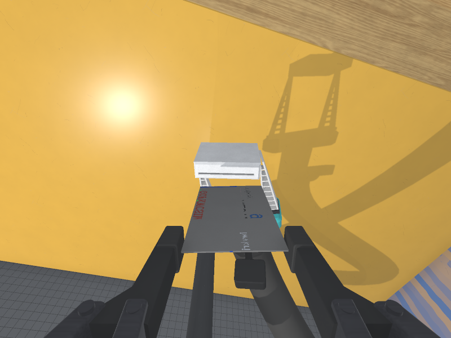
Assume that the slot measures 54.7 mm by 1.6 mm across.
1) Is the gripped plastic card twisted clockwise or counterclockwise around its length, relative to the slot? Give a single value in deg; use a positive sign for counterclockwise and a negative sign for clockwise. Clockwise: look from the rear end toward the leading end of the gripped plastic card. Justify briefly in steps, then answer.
Across its leading end, its midline runs from (201, 186) to (259, 185)
Matched to the slot, that would run from (201, 186) to (259, 186)
So it's rolled about 1° counterclockwise
Answer: 1
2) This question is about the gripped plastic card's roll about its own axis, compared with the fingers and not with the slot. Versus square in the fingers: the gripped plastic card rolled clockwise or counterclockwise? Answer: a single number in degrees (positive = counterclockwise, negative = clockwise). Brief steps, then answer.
Across its leading end, its midline runs from (201, 186) to (259, 185)
Square in the fingers, that would run from (201, 186) to (259, 186)
So it's rolled about 1° counterclockwise
Answer: 1
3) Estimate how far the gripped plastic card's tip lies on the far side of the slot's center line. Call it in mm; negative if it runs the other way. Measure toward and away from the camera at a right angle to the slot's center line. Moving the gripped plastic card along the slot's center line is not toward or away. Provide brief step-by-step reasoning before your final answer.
Leading end at (230, 186), slot at (226, 174)
Gap along the axis ≈ 23.3 mm
Pushed straight in, it lands at (231, 172)
Its miss has a component of 1.9 px towards the camera
Scale that way ≈ 0.86 px/mm
Offset = 1.9 / 0.86 = 2.2 mm
Answer: -2.2
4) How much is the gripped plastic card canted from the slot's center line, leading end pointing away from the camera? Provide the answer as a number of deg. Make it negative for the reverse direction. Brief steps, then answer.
Leading end at (230, 186)
50 mm back along its center line: (232, 215)
If it were straight, that would be at (228, 228)
The difference has a component of 12.2 px towards the camera
At about 1.09 px/mm, that's 12.2 / 1.09 = 11.2 mm
Its rear end leans asin(11.2 / 50) = 13° that way, so its leading end points away from the camera
Answer: 13
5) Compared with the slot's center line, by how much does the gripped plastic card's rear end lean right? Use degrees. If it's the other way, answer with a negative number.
2
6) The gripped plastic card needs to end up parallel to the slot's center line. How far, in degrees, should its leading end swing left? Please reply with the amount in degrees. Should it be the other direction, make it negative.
-2
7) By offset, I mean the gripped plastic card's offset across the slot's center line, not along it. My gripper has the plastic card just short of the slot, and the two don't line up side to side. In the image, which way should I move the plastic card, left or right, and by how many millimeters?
Left, 5.0 mm
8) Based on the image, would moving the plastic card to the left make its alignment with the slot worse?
No
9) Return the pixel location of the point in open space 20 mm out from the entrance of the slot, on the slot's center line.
(225, 185)
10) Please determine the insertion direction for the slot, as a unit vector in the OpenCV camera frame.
[0.05, -0.51, 0.86]
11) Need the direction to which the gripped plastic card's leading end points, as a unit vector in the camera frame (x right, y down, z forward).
[0.00, -0.30, 0.95]
